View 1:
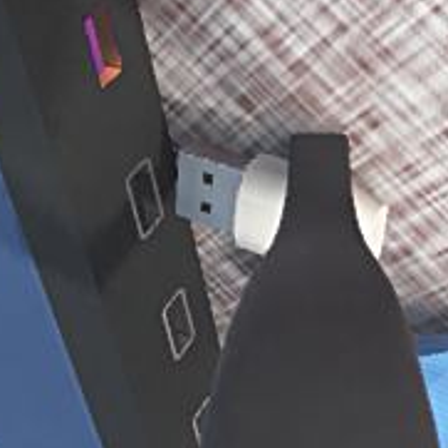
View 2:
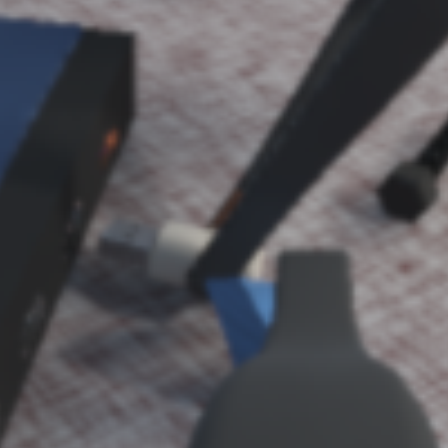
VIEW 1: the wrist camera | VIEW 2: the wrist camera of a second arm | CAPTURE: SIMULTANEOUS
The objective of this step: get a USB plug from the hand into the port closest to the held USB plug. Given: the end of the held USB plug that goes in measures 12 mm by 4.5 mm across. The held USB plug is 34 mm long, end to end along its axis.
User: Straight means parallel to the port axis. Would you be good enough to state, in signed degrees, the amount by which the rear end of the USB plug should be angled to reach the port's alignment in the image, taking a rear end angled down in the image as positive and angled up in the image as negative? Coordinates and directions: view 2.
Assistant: -7°

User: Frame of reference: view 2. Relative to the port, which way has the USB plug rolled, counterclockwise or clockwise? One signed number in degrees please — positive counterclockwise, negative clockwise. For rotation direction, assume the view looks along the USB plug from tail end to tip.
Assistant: -16

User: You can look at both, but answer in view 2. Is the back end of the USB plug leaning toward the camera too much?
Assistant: Yes

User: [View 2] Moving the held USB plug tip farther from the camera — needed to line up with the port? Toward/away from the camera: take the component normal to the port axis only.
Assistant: No

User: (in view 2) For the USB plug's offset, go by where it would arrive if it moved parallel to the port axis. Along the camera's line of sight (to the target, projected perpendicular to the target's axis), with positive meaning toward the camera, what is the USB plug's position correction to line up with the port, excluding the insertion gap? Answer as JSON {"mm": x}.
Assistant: {"mm": 5.4}

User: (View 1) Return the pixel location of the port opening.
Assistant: [144, 198]

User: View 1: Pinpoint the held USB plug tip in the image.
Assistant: [183, 176]

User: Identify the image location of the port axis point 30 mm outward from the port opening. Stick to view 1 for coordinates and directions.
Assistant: [302, 252]

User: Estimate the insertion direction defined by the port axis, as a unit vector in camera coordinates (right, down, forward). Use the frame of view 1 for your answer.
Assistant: [-0.87, -0.19, 0.45]

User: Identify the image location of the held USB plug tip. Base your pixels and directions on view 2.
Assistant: [105, 235]

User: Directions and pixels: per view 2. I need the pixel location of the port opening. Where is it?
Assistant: [72, 230]

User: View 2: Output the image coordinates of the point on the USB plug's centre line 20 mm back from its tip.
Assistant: [194, 257]

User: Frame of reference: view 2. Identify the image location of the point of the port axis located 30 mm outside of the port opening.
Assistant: [212, 247]

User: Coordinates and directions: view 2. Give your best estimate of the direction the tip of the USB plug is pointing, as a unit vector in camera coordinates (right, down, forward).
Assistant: [-0.97, -0.23, 0.09]

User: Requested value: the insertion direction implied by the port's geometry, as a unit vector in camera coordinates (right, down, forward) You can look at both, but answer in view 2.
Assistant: [-0.99, -0.11, 0.05]

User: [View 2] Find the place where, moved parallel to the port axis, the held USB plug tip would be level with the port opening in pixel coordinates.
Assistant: [77, 232]

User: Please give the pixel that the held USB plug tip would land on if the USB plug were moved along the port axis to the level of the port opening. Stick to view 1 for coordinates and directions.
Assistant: [152, 166]
